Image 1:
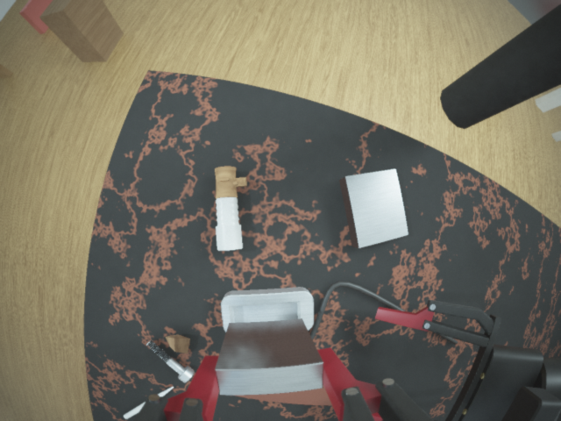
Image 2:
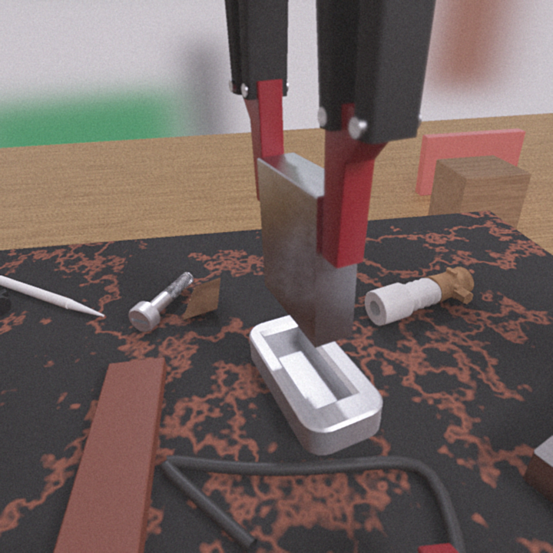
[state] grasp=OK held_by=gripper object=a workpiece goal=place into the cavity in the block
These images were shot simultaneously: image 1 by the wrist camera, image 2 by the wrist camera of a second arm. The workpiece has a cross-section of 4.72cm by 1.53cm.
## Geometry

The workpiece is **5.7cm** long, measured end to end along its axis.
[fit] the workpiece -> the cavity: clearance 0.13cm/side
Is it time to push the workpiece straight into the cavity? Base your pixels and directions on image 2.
Yes. It's lined up and straight, so push it straight in.
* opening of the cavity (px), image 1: (265, 316)
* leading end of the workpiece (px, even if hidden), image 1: (266, 331)
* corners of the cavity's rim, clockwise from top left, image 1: (231, 307), (297, 303), (298, 324), (233, 328)
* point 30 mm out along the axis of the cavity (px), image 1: (266, 333)
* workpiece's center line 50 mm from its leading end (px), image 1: (269, 374)
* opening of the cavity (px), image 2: (304, 359)
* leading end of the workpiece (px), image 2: (304, 309)
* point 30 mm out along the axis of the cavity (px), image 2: (304, 302)
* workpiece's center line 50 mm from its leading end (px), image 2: (303, 190)
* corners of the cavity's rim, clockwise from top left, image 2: (264, 332), (298, 322), (353, 391), (313, 406)
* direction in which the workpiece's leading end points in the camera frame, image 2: [0.04, 0.86, 0.52]
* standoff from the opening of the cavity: 26.9 mm
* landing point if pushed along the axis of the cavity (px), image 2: (304, 359)
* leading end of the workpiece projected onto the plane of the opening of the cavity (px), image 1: (265, 316)
